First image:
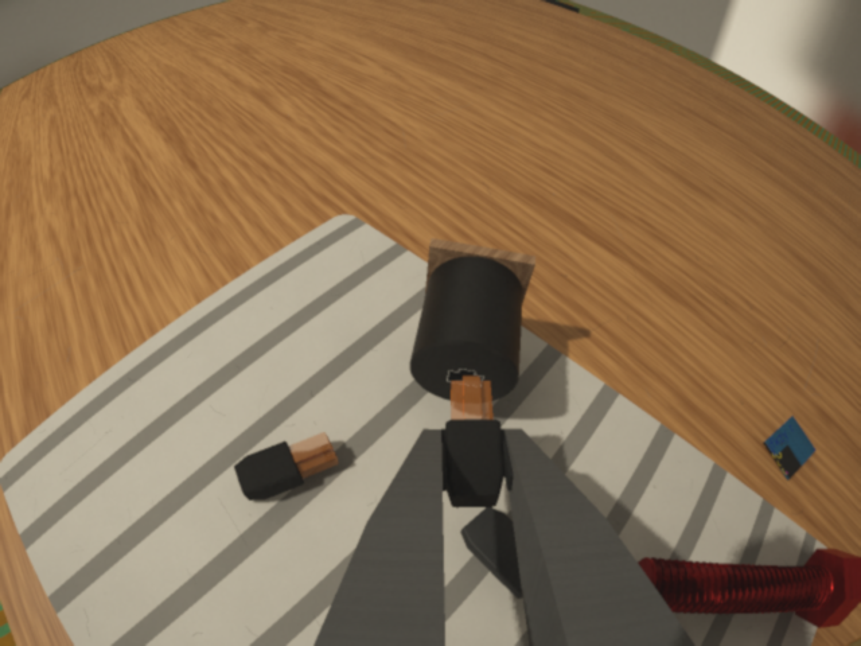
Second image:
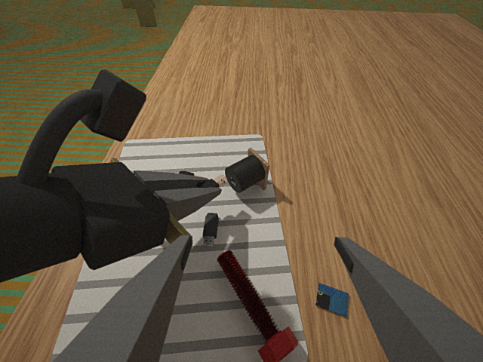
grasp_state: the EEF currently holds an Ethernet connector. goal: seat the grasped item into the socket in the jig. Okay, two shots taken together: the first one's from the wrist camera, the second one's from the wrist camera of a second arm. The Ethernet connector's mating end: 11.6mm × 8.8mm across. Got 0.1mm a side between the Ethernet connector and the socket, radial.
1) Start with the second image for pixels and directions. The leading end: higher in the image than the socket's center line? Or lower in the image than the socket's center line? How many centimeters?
higher, 0.87 cm

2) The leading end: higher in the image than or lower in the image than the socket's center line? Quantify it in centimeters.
higher, 0.87 cm
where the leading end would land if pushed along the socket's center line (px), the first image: (474, 352)
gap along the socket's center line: 1.31 cm
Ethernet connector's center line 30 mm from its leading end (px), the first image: (474, 476)
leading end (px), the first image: (470, 386)
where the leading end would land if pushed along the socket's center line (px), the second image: (233, 173)
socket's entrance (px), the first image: (465, 378)
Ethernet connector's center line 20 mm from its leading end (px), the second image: (212, 186)
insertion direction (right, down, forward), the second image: [0.80, -0.45, 0.39]
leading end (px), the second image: (224, 178)

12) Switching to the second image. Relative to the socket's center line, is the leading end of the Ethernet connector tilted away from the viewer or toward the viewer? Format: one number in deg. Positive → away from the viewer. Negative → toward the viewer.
8

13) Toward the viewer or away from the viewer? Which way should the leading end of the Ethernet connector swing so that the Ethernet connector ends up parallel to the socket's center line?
toward

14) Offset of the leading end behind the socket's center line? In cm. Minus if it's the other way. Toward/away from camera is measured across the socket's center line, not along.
-1.41

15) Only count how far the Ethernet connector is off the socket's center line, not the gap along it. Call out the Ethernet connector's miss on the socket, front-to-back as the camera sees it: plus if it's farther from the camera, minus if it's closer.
-14.1 mm
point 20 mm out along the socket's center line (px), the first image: (457, 429)

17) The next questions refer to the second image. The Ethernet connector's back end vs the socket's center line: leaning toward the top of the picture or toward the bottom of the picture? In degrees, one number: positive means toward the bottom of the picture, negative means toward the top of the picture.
4

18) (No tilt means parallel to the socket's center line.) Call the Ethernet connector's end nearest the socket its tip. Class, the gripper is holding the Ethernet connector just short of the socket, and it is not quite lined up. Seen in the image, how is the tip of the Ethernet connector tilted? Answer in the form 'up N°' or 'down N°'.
up 4°
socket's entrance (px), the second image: (232, 181)

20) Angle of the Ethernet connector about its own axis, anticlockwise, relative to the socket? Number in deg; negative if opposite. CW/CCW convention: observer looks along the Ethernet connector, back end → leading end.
5

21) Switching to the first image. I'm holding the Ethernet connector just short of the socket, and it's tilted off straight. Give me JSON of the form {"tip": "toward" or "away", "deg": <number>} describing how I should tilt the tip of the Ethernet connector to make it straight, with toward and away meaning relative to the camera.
{"tip": "toward", "deg": 4}

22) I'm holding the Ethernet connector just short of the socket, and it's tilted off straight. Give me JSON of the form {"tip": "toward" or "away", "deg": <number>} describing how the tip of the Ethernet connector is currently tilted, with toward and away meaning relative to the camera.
{"tip": "away", "deg": 4}
